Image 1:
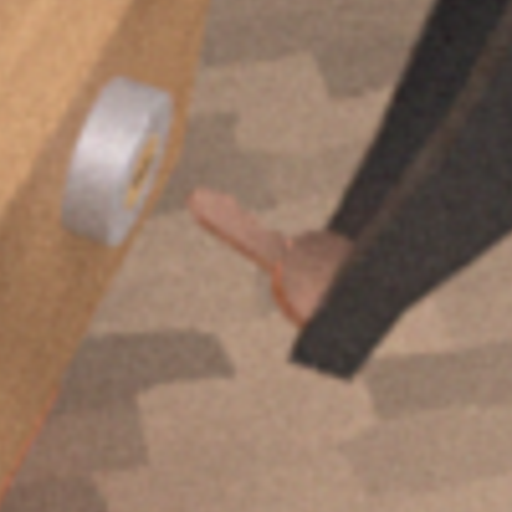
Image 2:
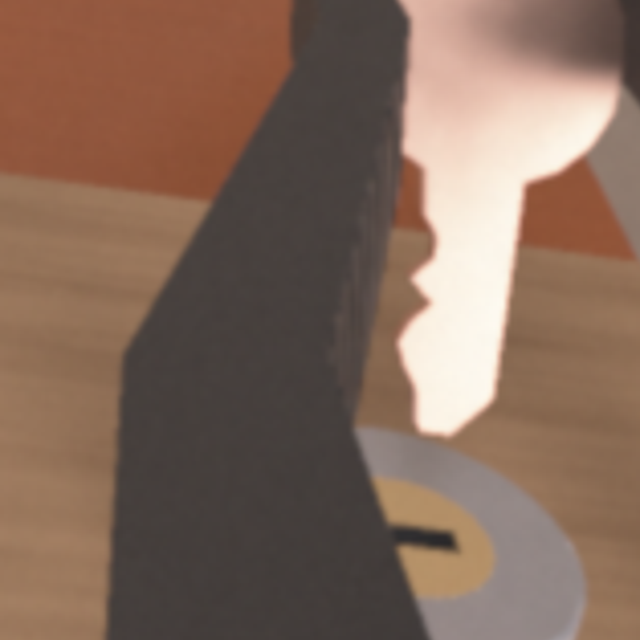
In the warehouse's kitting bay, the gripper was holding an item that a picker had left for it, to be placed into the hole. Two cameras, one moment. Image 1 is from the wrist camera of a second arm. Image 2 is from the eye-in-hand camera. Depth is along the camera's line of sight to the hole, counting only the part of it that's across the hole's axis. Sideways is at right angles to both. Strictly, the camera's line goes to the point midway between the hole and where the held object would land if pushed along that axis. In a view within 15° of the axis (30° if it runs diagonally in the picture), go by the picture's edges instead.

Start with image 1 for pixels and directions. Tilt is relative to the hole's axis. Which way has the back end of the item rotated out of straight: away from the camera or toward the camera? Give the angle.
Away from the camera, 16.5°
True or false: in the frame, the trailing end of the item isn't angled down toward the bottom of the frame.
False
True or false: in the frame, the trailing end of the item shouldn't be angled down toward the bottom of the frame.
True
